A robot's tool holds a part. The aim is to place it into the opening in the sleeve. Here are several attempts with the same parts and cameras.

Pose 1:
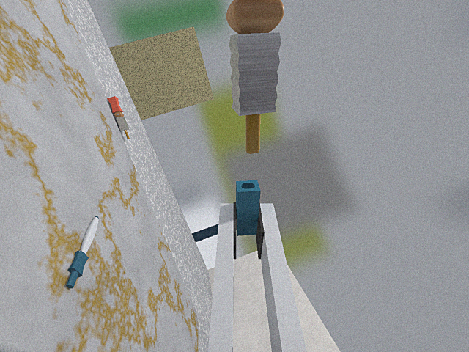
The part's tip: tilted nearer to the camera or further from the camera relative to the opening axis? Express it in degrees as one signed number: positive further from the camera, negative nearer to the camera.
-1
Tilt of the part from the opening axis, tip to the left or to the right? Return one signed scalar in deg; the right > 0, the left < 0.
+2
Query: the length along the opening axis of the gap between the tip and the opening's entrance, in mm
17.2 mm

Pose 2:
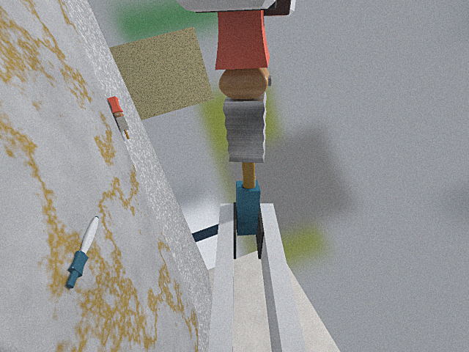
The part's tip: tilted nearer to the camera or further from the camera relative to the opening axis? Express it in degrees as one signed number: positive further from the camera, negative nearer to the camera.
+5
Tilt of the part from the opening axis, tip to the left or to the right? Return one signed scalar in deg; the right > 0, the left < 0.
+4
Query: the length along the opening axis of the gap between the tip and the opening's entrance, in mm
1.0 mm

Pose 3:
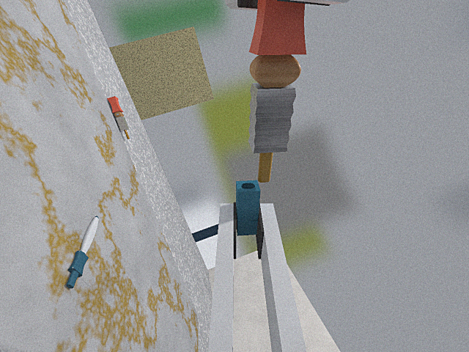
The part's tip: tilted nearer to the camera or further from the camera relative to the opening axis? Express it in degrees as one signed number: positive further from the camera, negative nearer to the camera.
0
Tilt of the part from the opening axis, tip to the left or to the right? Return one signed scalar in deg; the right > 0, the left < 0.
0
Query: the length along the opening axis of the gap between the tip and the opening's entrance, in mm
2.9 mm

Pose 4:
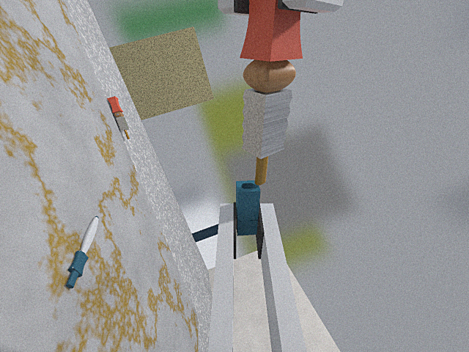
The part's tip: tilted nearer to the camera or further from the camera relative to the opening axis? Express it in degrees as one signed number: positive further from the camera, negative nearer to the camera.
0
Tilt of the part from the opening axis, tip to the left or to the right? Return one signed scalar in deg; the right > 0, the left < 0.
0
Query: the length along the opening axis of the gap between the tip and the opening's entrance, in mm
1.4 mm

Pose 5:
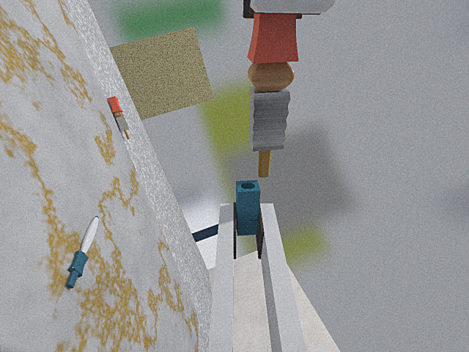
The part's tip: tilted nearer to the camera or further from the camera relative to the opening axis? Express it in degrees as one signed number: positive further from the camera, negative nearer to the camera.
+3
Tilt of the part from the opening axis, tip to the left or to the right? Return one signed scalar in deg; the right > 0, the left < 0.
+1
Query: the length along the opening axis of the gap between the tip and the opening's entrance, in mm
0.9 mm

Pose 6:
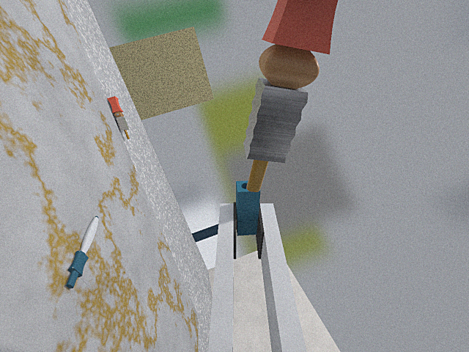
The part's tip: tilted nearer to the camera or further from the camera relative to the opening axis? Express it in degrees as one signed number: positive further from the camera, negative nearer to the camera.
+1
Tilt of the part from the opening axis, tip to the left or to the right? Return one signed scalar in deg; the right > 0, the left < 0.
-9
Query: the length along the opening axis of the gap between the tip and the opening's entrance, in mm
5.7 mm
